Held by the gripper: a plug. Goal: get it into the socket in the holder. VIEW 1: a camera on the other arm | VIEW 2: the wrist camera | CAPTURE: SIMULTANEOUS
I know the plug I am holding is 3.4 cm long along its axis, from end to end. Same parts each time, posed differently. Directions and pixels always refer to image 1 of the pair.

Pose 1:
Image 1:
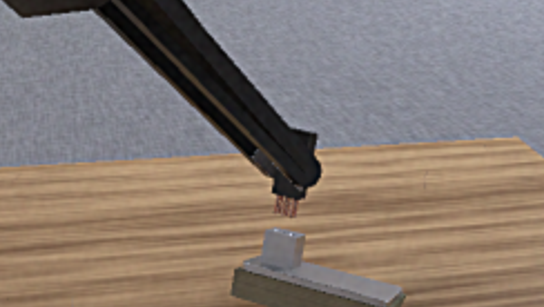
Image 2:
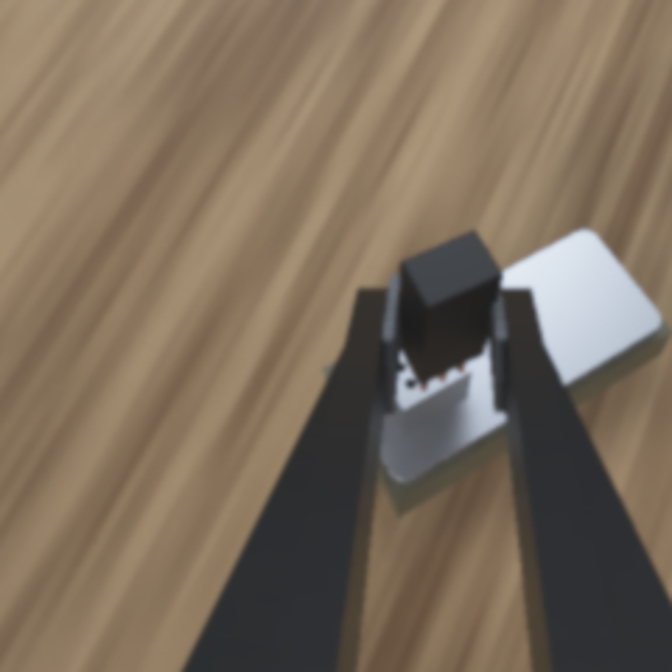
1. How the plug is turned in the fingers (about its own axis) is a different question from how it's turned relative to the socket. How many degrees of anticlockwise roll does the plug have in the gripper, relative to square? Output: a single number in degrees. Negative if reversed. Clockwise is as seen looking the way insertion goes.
28
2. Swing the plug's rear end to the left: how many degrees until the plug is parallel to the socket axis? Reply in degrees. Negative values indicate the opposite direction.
2
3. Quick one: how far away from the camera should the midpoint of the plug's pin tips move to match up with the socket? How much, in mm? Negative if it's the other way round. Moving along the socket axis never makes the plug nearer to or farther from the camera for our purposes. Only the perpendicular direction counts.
4.2
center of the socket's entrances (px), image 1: (285, 232)

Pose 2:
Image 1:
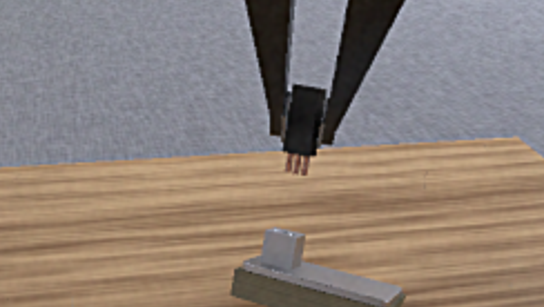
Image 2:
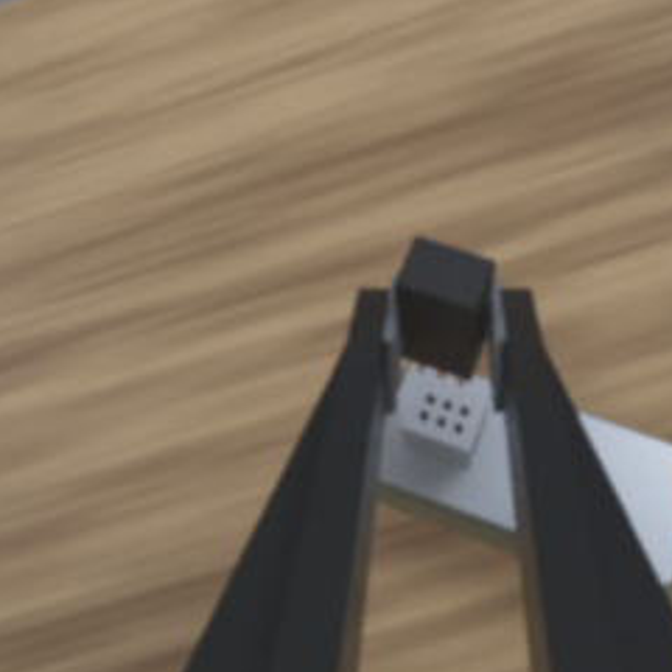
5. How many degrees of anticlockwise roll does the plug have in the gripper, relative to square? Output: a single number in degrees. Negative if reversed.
-20
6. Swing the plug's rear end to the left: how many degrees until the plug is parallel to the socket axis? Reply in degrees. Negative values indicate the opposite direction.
0
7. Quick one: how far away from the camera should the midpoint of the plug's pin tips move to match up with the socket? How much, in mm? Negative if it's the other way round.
0.0
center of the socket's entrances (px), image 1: (285, 232)

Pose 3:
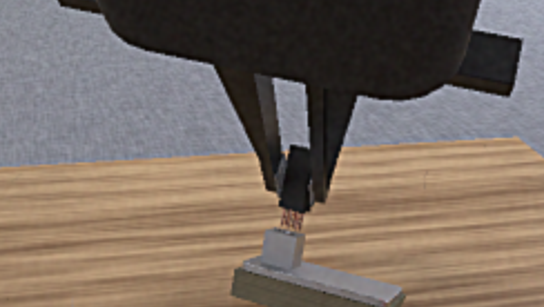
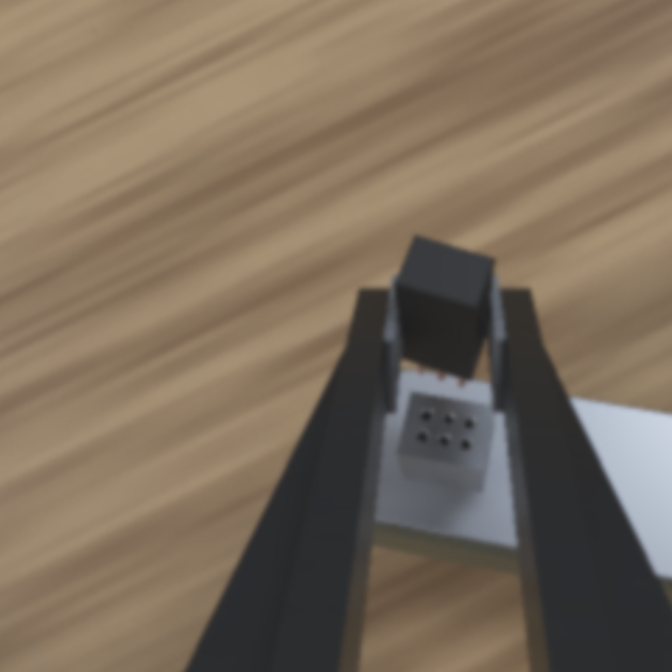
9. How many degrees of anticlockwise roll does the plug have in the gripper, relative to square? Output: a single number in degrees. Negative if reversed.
-19
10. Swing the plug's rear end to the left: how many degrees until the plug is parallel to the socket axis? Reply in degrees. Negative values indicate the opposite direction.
2
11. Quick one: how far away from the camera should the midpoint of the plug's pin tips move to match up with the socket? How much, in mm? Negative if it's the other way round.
-10.2
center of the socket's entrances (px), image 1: (285, 232)
